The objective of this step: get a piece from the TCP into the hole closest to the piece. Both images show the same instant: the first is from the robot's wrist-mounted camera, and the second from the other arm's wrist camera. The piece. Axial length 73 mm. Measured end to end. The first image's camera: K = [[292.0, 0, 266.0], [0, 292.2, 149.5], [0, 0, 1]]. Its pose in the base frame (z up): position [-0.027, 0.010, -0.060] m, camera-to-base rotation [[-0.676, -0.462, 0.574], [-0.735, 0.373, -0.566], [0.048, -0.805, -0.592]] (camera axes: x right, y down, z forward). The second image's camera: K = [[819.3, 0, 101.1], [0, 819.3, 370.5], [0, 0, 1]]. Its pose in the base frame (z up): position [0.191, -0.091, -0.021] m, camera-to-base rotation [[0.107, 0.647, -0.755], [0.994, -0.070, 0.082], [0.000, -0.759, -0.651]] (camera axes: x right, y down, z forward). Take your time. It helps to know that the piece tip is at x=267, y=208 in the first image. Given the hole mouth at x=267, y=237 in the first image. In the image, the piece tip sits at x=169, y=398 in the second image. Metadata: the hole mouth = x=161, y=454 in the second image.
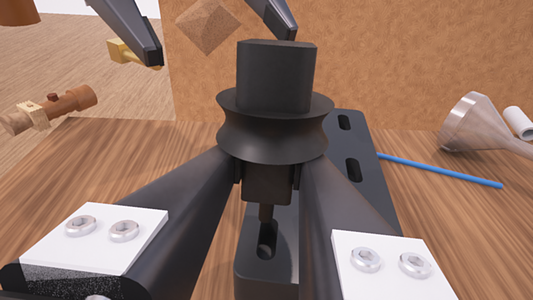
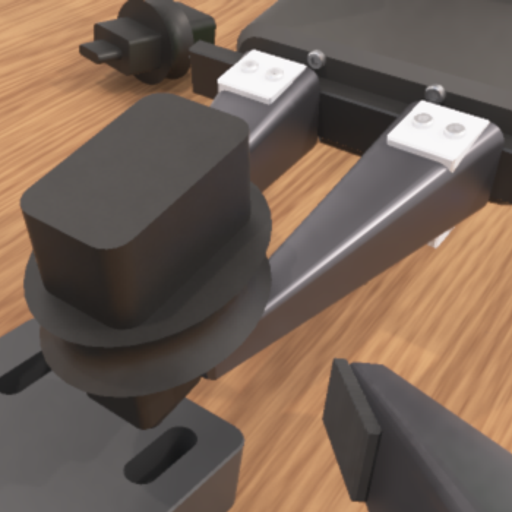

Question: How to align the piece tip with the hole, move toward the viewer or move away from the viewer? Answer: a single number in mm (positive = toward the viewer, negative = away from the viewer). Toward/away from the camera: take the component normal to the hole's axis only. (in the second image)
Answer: -1

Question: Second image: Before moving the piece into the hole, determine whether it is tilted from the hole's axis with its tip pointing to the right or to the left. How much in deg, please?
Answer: right, 8 degrees

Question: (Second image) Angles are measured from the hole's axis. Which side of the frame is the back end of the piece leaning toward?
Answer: Left

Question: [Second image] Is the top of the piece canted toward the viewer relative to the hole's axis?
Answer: yes

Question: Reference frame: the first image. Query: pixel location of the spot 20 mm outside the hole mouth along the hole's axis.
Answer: x=269, y=210

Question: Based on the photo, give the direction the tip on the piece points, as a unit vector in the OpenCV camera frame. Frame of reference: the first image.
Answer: [-0.06, 0.92, 0.39]

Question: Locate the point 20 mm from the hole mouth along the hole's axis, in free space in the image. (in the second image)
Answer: x=164, y=400

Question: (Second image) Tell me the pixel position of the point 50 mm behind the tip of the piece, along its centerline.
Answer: x=149, y=255

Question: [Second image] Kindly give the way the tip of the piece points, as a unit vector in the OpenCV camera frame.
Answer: [0.15, 0.62, 0.77]

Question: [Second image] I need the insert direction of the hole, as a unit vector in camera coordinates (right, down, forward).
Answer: [0.00, 0.76, 0.65]

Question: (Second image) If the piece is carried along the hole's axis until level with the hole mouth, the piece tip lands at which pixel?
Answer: x=165, y=456

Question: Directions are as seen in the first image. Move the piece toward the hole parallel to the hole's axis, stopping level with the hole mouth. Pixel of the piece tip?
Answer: x=265, y=237
